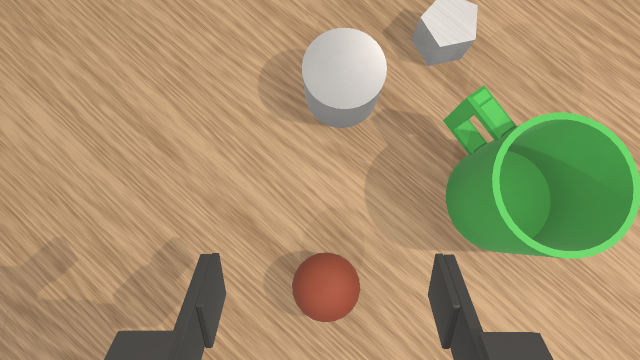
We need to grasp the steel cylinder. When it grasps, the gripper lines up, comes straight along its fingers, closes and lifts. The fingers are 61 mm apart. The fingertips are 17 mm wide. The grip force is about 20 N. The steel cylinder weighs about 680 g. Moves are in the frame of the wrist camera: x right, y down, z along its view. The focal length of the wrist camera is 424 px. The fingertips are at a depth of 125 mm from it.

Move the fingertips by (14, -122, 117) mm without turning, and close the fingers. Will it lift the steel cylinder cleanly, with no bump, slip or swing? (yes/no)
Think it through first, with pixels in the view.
Open fingertips: (294, 14) and (401, 14)
Their height above the table: 57 mm
Way in: clear.
Between the pads: nothing. They close 12 mm to the side of it.
Answer: no
